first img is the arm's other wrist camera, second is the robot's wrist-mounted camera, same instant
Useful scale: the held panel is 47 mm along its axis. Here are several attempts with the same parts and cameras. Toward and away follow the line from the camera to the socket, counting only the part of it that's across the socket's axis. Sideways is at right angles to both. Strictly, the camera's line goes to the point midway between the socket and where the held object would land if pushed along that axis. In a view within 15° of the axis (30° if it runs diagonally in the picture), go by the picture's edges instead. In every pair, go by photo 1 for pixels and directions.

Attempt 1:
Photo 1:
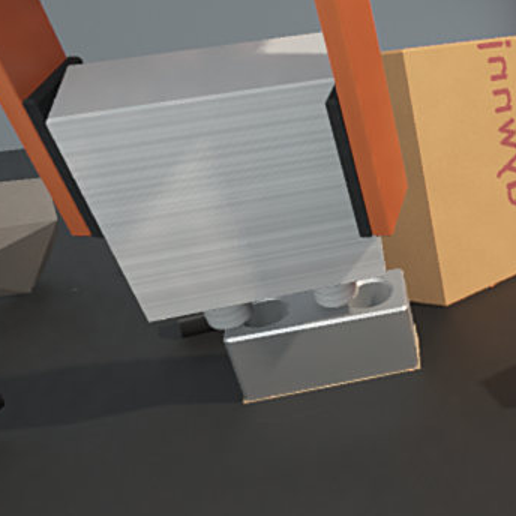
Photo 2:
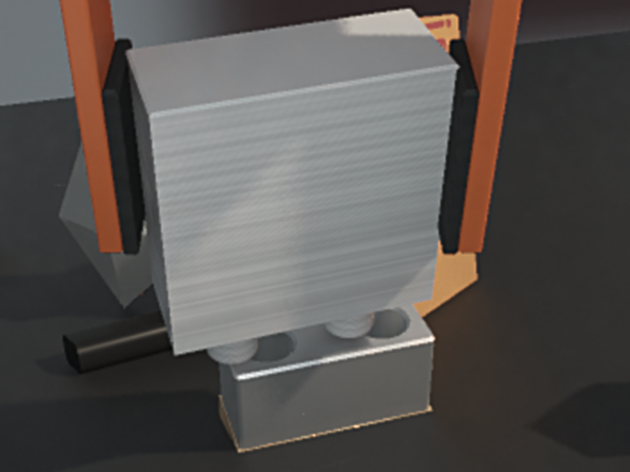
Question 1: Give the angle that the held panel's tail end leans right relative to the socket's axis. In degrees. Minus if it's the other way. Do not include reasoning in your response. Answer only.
-2
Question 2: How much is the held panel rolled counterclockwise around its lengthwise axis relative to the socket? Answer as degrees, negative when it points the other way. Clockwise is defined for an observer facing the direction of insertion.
1
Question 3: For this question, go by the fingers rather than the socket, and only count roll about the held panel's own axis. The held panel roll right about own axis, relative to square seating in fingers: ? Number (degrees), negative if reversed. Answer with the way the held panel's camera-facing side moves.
17
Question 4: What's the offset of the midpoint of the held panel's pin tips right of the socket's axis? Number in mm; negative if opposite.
-5
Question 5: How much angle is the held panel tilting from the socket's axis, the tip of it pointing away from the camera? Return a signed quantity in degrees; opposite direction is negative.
6

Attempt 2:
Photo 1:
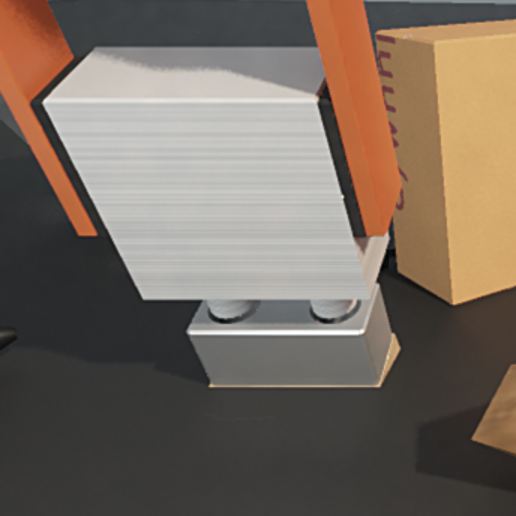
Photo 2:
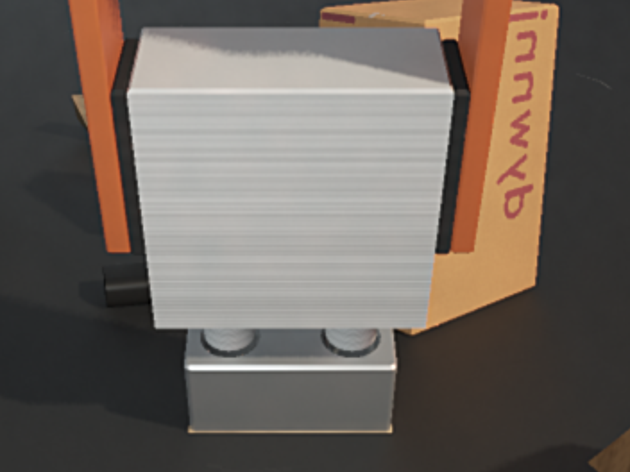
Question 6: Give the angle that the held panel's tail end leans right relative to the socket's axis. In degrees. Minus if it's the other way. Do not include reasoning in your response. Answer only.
0
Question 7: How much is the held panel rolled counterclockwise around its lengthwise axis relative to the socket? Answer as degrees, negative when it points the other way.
0
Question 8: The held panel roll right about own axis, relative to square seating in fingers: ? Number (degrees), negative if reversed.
0
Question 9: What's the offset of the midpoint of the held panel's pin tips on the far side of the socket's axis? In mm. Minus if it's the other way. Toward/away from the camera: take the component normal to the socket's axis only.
0
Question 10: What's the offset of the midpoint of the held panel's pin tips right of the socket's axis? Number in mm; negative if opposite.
0
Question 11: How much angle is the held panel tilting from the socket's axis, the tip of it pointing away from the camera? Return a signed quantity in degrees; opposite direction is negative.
0

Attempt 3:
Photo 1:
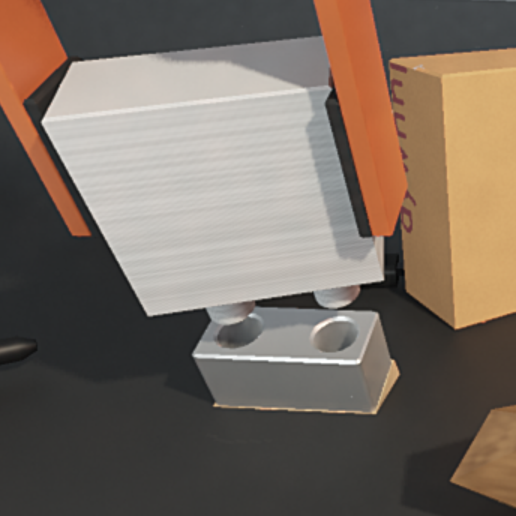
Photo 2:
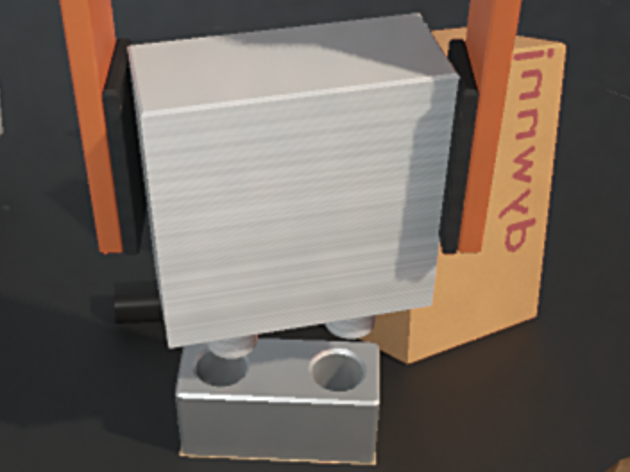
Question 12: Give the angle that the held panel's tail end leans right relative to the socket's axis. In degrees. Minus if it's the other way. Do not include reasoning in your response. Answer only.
-1
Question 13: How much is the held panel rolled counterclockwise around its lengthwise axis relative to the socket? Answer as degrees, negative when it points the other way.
16
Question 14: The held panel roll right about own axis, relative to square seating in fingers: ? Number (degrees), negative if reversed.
12
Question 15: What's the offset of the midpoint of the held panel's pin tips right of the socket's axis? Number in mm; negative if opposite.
2
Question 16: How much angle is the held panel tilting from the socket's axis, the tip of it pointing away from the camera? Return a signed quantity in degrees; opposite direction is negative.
1
